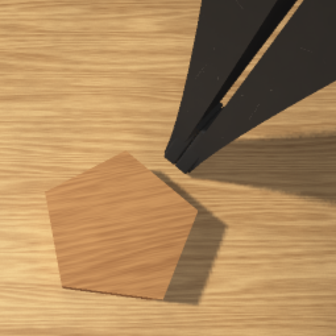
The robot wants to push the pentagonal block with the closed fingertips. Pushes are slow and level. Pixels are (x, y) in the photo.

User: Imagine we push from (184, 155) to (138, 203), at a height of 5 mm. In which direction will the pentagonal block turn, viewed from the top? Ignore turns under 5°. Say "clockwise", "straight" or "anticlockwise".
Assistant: straight
